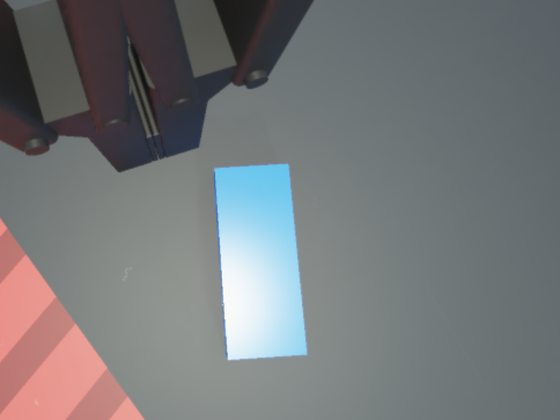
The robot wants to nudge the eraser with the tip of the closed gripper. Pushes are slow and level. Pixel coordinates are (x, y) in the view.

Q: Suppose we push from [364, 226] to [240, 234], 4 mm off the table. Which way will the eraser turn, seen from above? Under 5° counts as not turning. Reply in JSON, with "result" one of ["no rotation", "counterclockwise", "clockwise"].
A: {"result": "counterclockwise"}
